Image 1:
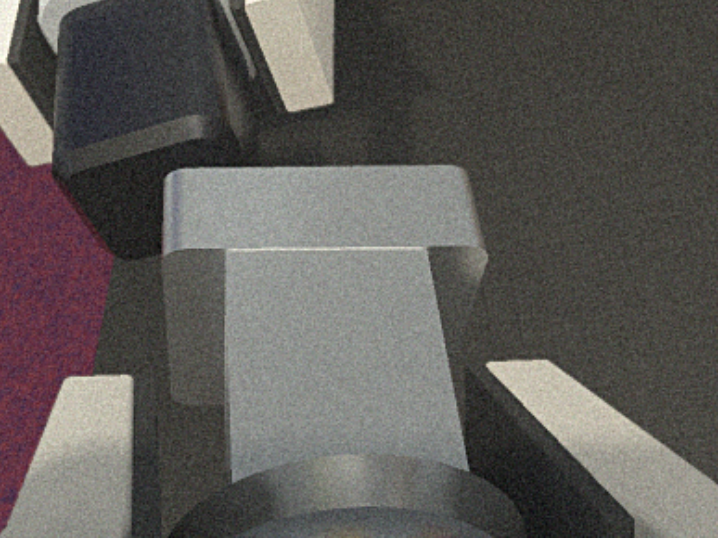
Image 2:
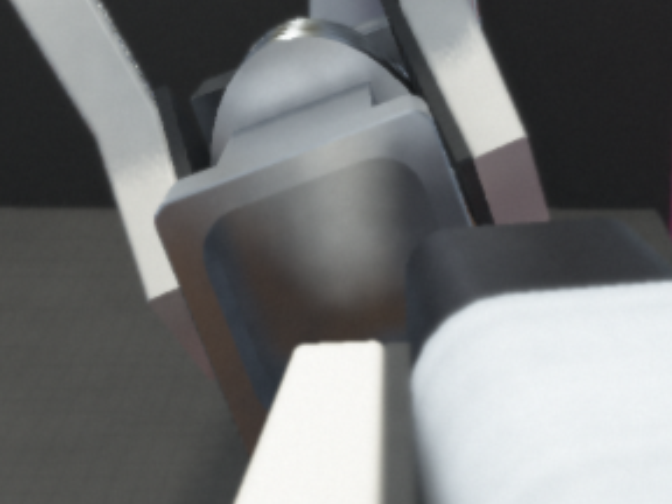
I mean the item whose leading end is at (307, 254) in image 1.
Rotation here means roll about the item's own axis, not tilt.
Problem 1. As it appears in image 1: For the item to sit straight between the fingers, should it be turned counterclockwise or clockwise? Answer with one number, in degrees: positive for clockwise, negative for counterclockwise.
2
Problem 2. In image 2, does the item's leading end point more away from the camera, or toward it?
toward
